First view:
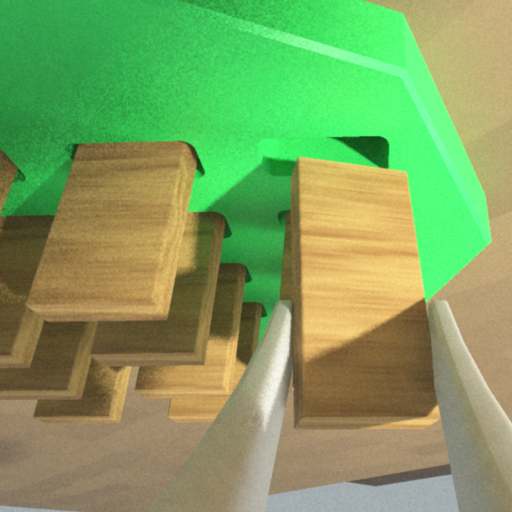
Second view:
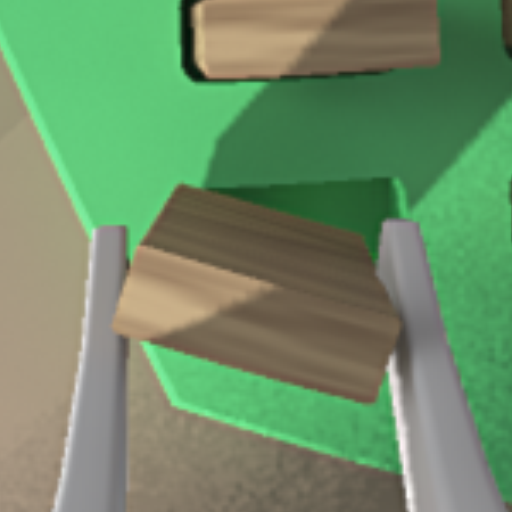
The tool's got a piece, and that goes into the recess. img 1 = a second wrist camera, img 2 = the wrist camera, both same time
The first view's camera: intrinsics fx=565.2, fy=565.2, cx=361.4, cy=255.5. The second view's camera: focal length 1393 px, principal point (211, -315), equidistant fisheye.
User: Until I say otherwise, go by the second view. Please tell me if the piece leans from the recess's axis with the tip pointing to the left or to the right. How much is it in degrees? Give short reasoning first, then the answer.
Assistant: Tip at (260, 240)
50 mm back along its center line: (257, 311)
If it were straight, that would be at (294, 315)
The difference has a component of 36.9 px to the left
At about 9.87 px/mm, that's 36.9 / 9.87 = 3.7 mm
Its rear end leans asin(3.7 / 50) = 4° that way, so its tip points to the right
Final answer: Right, 4°

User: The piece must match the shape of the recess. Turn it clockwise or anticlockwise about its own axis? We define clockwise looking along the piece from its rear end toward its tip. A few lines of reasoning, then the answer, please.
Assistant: Across its tip, its midline runs from (167, 212) to (354, 266)
Matched to the recess, that would run from (163, 244) to (358, 235)
So it's rolled about 19° clockwise
Final answer: Anticlockwise

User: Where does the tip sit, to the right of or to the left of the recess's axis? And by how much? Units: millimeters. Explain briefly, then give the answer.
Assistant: Tip at (260, 240), recess at (300, 231)
Gap along the axis ≈ 6.2 mm
Pushed straight in, it lands at (257, 233)
Its miss has a component of 42.2 px to the left
Scale that way ≈ 7.09 px/mm
Offset = 42.2 / 7.09 = 6.0 mm
Final answer: Left, 6.0 mm

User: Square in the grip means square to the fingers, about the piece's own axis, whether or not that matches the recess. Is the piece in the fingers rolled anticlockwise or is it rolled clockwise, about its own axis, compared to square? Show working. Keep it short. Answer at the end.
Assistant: Across its tip, its midline runs from (167, 212) to (354, 266)
Square in the fingers, that would run from (163, 240) to (358, 238)
So it's rolled about 17° clockwise
Final answer: Clockwise
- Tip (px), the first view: (348, 176)
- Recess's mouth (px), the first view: (324, 156)
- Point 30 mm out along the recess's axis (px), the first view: (320, 264)
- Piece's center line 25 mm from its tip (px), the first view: (356, 268)
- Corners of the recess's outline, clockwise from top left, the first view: (254, 138), (389, 135), (388, 173), (265, 176)
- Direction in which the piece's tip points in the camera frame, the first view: [-0.07, -0.86, 0.50]
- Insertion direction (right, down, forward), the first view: [0.00, -0.86, 0.51]
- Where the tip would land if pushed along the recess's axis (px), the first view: (349, 156)

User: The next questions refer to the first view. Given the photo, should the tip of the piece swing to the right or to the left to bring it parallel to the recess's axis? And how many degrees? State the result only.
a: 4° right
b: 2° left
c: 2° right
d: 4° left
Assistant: a
